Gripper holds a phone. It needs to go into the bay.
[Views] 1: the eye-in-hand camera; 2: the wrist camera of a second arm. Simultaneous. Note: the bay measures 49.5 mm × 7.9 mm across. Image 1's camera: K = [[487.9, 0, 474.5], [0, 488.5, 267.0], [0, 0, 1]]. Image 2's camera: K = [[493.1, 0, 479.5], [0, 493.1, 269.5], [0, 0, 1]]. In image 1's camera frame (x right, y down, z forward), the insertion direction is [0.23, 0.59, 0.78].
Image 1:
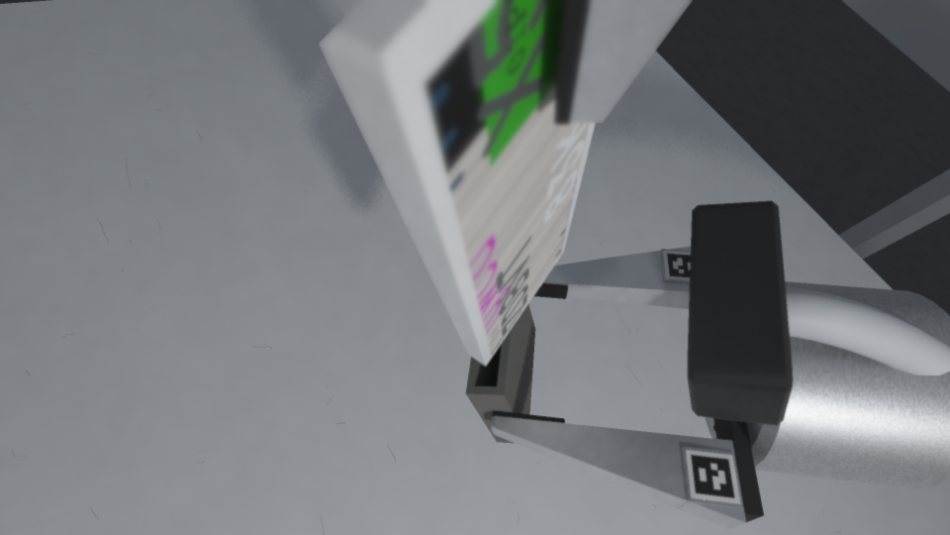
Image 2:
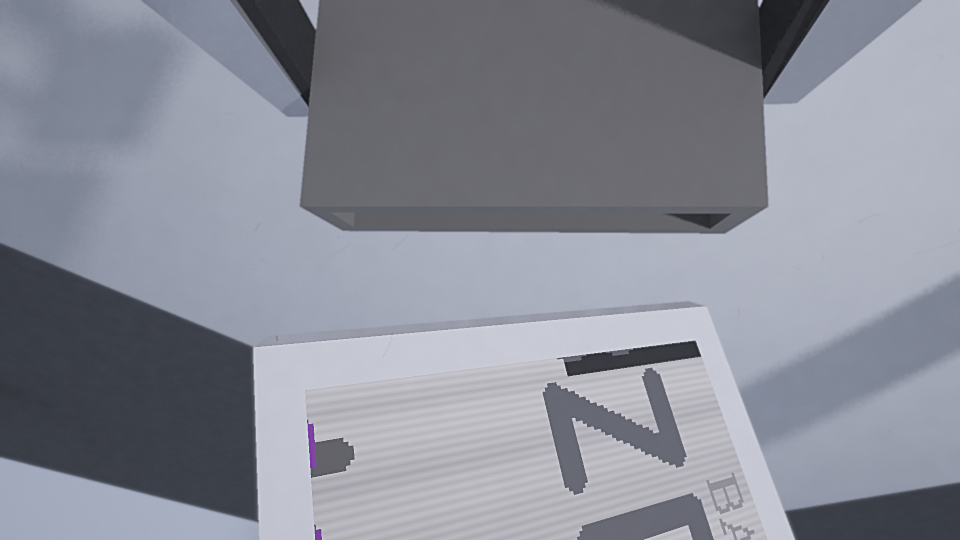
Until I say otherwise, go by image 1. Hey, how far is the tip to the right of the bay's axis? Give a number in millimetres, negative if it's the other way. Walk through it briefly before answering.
Tip at [517, 302], bay at [493, 323]
Gap along the axis ≈ 13.9 mm
Pushed straight in, it lands at [523, 322]
Its miss has a component of 28.9 px right
Scale that way ≈ 2.7 px/mm
Offset = 28.9 / 2.7 = 10.7 mm
So: +10.7
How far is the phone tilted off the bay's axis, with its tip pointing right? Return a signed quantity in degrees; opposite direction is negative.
-4
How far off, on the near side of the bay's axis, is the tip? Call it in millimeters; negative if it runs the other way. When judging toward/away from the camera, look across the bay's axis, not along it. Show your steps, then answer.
Image 1: tip at [517, 302], bay at [493, 323]
Image 2: tip at [508, 322], bay at [521, 220]
Let g be the gap along the axis, d the offset away from image 1's camera, and s the offset to the right in image 1
s ≈ 10.7 mm
In image 1 it looks 3.6 mm out along the axis: 0.53 g + 0.85 d - 0.05 s = 3.6
In image 2 it looks 10.7 mm out along the axis: 0.97 g + 0.11 d - 0.22 s = 10.7
Solving: g = 13.9 mm, d = -3.8 mm
So: +3.8
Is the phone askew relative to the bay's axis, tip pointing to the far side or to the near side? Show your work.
If it were straight, the phone would be seen about 34° from end-on
It's seen about 17° from end-on
Its rear end leans 34 - 17 = 17° to the near side, so its tip points to the far side
So: far side
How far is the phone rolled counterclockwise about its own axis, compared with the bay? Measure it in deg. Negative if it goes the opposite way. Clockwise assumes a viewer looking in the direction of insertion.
-30
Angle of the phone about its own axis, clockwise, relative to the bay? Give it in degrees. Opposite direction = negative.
+30
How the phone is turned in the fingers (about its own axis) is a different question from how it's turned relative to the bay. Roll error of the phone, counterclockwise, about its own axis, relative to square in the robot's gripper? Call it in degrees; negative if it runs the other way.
-30
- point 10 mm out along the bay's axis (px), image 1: [487, 309]
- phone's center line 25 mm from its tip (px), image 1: [517, 278]
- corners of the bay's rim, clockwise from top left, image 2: [330, 212], [731, 213], [710, 228], [353, 226]
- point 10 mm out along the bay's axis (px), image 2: [519, 296]
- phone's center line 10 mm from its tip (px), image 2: [530, 419]
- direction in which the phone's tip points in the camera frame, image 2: [-0.19, -0.92, 0.35]
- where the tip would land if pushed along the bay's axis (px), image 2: [512, 195]
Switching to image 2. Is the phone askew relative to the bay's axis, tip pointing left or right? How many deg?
14 degrees left
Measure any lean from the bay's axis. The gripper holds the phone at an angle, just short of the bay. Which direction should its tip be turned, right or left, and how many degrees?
Right, 14 degrees
